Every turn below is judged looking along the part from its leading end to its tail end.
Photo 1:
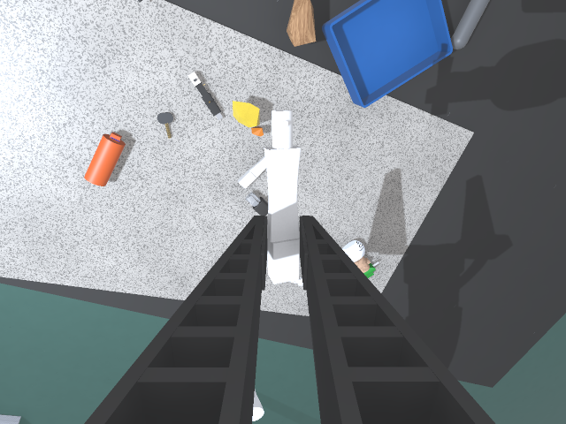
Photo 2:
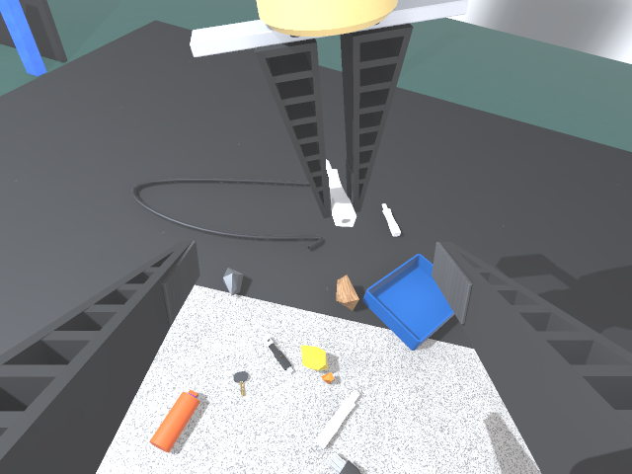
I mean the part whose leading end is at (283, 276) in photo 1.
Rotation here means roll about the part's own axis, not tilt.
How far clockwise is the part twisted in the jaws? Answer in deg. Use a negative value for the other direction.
18
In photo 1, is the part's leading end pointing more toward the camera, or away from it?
away
